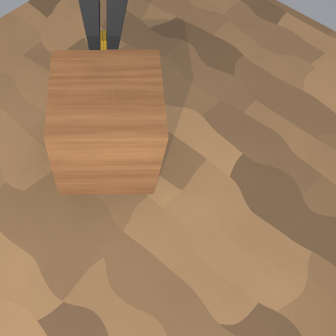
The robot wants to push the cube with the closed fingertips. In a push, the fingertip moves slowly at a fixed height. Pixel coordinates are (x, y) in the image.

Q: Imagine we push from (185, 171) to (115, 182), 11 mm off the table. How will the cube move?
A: It slides, and turns clockwise by about 35° (seen from above).
